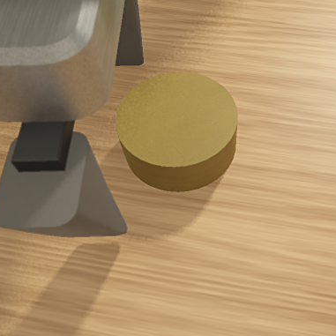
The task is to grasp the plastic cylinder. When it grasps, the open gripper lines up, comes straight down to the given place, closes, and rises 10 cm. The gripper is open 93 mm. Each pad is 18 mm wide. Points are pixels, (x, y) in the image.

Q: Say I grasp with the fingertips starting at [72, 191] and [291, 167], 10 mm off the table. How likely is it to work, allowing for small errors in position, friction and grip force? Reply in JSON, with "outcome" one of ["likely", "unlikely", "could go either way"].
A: {"outcome": "unlikely"}
